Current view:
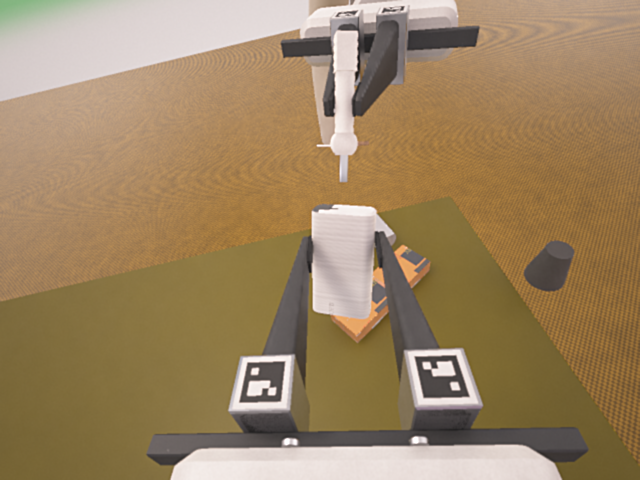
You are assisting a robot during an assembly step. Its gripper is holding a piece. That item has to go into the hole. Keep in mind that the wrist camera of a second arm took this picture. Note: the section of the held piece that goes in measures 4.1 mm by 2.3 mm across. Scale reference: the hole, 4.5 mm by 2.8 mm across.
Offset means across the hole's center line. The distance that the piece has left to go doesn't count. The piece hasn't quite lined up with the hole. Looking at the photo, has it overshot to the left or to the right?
It has overshot to the right.
